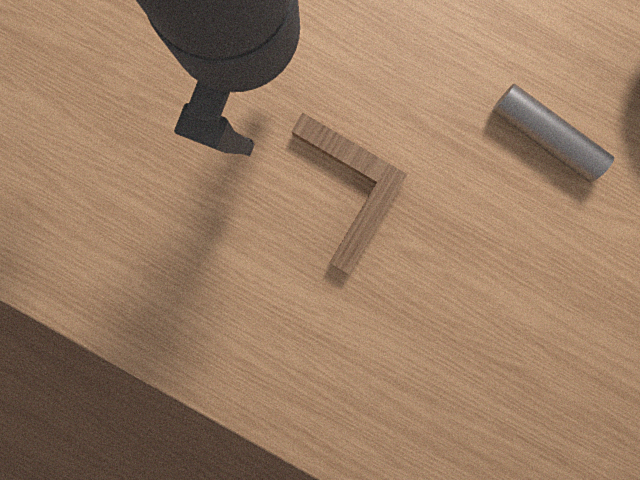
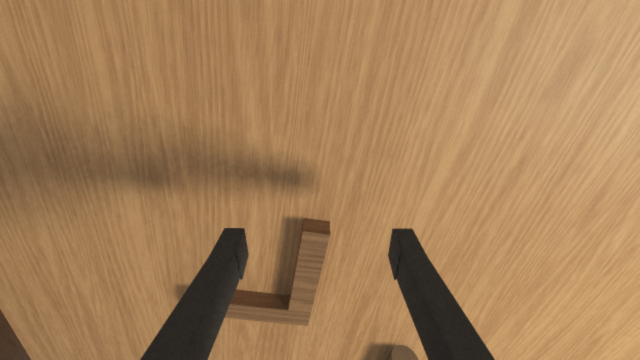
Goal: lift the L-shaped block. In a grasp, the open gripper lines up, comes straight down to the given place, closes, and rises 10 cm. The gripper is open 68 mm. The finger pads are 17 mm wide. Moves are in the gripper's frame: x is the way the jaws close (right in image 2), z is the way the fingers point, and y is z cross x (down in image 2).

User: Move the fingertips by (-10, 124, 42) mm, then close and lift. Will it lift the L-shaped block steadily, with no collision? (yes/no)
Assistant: no
